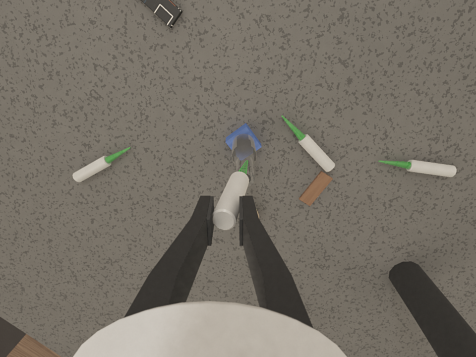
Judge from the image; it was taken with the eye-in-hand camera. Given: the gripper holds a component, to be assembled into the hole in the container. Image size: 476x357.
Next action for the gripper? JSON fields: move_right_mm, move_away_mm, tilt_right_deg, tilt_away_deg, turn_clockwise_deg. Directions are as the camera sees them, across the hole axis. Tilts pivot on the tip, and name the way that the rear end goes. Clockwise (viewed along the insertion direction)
{"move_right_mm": -2.5, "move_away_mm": 16.9, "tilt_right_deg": 10, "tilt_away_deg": 1, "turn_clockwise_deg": 0}
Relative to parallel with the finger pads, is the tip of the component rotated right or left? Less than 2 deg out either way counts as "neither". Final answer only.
right
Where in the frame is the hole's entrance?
(245, 178)
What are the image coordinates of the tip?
(247, 160)
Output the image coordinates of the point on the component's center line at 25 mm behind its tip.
(242, 173)
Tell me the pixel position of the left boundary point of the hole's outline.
(240, 179)
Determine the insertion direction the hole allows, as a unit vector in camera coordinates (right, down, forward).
[0.00, -0.44, 0.90]
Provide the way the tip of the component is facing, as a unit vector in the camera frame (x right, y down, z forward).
[0.18, -0.43, 0.88]
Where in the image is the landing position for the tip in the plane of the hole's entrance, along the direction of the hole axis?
(247, 160)
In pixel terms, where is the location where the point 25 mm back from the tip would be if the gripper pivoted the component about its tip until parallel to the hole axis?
(248, 173)
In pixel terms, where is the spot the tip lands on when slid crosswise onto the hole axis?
(245, 179)
